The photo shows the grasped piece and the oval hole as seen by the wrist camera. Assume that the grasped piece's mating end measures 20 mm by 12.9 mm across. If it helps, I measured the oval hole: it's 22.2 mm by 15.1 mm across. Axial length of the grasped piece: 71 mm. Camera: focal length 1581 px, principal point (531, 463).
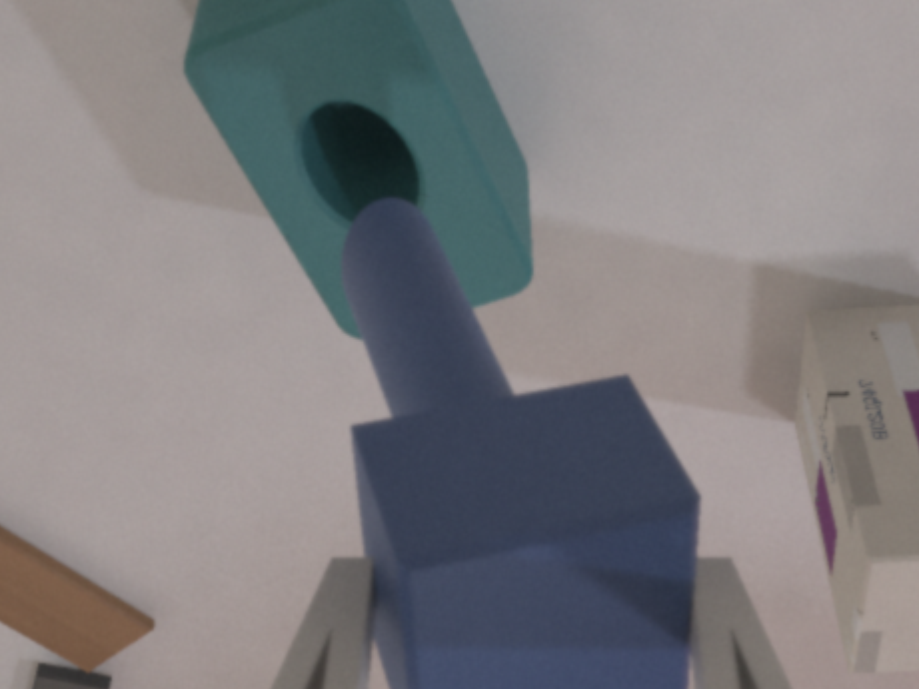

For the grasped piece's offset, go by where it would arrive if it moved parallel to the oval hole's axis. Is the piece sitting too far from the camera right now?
No
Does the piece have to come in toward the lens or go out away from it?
out
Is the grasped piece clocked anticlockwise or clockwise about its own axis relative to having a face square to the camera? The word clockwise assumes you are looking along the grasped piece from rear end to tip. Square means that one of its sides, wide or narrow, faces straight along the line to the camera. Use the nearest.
clockwise
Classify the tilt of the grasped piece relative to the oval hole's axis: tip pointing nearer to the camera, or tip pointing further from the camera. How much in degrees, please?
8 degrees further
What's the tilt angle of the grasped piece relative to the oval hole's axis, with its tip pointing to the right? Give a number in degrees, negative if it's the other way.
-14
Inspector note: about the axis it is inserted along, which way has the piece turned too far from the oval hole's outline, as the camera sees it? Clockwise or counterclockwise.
clockwise
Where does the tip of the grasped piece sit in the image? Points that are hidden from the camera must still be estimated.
(391, 268)
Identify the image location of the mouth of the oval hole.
(360, 171)
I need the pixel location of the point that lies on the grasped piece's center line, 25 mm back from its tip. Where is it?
(438, 376)
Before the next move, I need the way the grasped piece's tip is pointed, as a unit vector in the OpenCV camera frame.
[-0.28, -0.59, 0.76]
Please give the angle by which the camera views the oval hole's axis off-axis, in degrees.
34
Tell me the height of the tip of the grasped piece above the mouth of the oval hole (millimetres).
26.0
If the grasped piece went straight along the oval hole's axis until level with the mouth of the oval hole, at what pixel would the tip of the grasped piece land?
(397, 153)
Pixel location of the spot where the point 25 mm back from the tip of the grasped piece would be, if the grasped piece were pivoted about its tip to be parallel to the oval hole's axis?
(384, 400)
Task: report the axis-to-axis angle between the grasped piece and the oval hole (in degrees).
16
